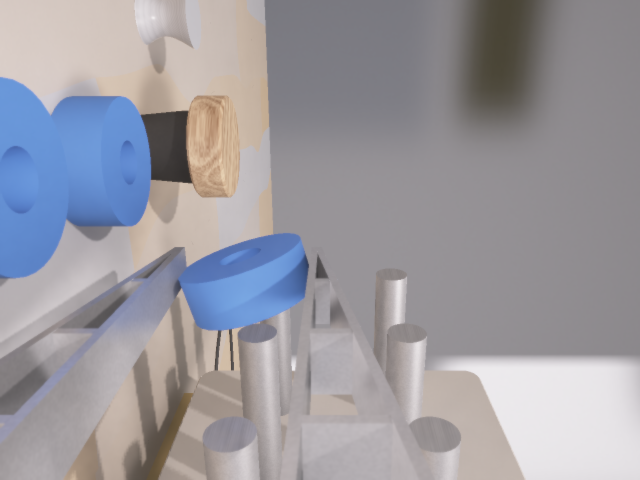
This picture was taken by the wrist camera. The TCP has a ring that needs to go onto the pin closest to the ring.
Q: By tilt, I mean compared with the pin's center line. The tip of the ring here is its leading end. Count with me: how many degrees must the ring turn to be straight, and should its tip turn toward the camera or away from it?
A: 6 degrees, away from the camera.
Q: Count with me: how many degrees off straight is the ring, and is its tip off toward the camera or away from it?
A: 6 degrees, toward the camera.
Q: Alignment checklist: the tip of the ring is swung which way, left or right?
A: right
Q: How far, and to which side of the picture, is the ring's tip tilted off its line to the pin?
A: 15° to the right
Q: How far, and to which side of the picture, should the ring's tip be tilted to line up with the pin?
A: 15° to the left
